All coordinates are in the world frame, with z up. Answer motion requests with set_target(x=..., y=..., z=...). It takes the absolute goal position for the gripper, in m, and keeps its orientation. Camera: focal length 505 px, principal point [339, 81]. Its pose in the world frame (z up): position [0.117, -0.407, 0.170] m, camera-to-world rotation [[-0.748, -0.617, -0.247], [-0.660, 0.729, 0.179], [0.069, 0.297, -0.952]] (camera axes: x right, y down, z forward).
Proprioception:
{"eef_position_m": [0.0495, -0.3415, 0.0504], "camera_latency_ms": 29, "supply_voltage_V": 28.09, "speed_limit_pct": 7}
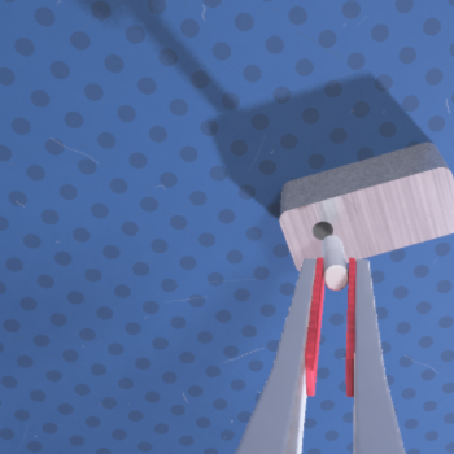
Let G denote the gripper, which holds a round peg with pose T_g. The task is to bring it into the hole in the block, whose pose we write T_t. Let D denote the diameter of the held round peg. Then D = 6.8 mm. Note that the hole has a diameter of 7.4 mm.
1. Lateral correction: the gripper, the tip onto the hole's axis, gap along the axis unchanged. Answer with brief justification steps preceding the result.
Now at [0.0495, -0.3415, 0.0504]
Move by [0.0022, 0.0016, 0.0000]
x: 0.0495 + 0.0022 = 0.0517
y: -0.3415 + 0.0016 = -0.3399
z: 0.0504 + 0.0000 = 0.0504
Final answer: set_target(x=0.0517, y=-0.3399, z=0.0504)

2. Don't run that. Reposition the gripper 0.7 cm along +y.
set_target(x=0.0495, y=-0.3345, z=0.0504)
